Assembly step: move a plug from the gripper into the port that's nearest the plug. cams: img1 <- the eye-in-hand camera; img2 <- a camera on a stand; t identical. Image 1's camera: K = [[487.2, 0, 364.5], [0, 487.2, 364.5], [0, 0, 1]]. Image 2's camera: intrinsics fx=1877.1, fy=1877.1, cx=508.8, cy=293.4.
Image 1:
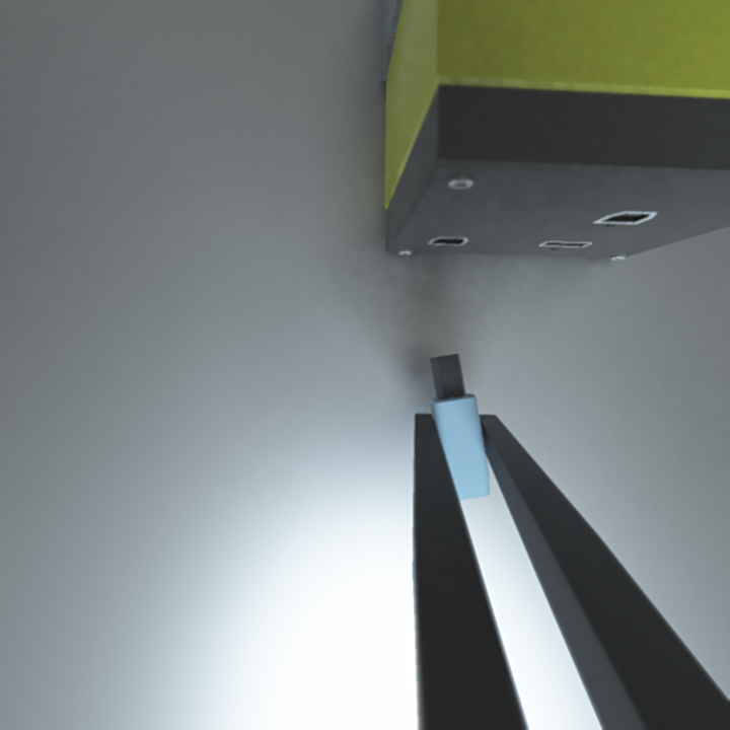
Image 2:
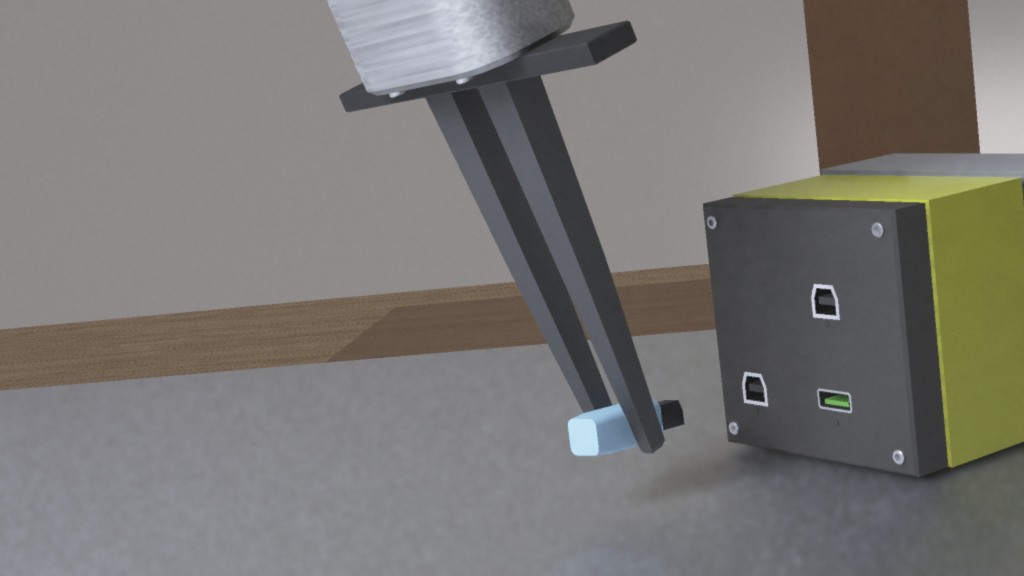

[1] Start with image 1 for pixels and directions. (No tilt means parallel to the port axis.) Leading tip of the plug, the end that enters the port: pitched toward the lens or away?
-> Away
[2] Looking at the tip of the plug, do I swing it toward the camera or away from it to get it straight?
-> Toward
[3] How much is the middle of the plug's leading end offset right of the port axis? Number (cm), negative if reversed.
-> -0.05
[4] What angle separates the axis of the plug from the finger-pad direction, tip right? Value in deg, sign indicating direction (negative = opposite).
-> -10.2
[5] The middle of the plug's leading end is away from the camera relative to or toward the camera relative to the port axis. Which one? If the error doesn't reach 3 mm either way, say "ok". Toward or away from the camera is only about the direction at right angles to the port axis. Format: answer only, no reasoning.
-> ok
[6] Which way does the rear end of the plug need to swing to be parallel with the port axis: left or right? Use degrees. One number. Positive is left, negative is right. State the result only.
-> 10.6
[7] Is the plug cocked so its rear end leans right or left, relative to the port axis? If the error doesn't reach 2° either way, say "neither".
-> right
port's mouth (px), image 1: (448, 241)
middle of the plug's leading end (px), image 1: (444, 355)
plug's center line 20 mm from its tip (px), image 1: (456, 424)
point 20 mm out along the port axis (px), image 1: (447, 311)
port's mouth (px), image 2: (754, 388)
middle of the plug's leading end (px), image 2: (673, 412)
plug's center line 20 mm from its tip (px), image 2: (629, 424)
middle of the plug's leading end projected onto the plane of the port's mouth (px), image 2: (753, 387)
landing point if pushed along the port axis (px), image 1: (447, 240)
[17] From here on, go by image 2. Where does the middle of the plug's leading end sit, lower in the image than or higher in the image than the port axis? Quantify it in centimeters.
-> 0.04 cm higher
